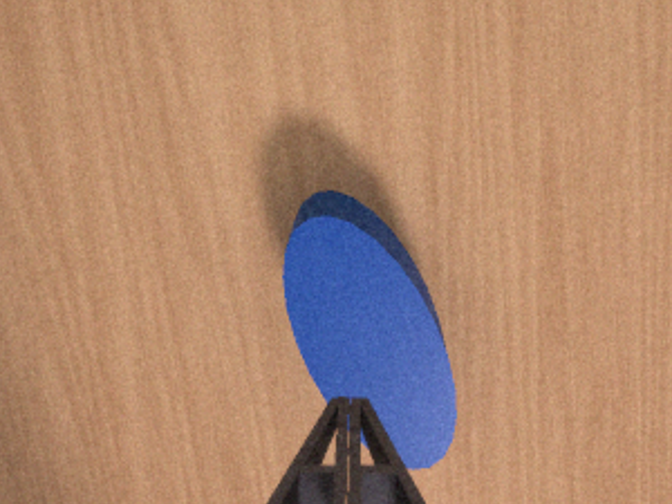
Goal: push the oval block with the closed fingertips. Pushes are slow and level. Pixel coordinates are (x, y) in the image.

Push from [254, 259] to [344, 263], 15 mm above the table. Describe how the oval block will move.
It slides, and turns clockwise by about 20° (seen from above).
